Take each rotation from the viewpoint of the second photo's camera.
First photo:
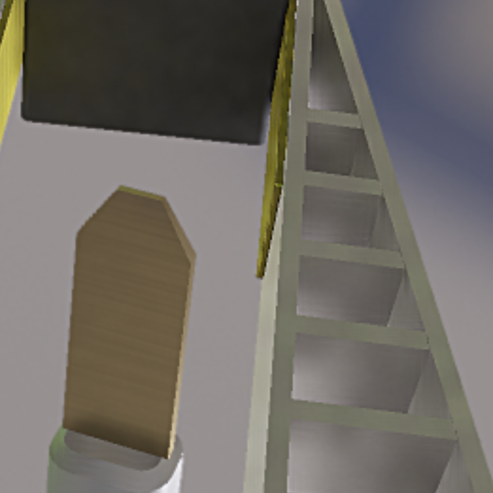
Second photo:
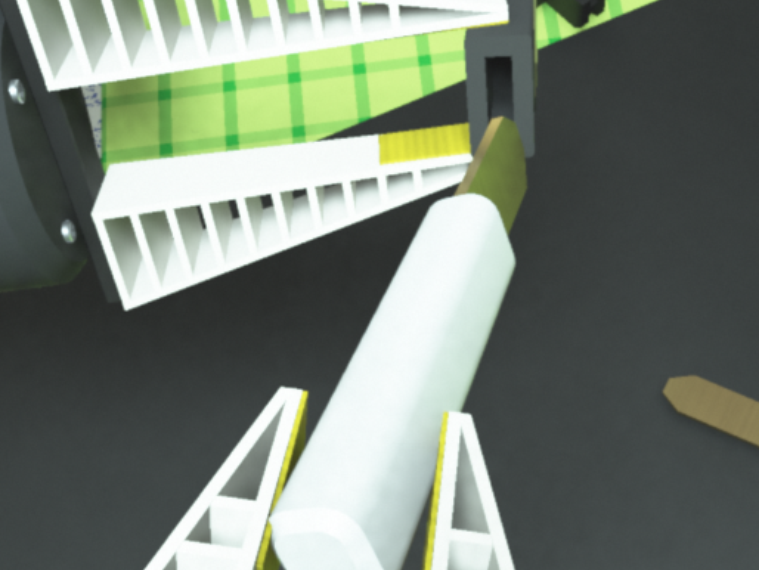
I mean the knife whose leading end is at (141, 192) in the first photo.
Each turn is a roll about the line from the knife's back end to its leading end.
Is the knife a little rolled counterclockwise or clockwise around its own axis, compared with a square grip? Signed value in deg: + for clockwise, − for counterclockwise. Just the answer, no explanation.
-27
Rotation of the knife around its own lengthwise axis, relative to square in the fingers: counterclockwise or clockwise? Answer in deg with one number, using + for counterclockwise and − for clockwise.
27
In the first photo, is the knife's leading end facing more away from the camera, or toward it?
Toward
